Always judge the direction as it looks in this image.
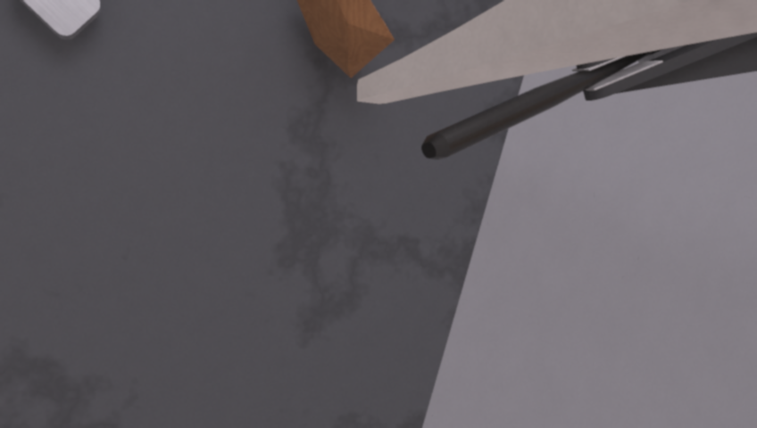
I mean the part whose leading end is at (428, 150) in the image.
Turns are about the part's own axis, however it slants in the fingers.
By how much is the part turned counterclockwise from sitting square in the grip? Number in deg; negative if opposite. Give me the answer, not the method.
7
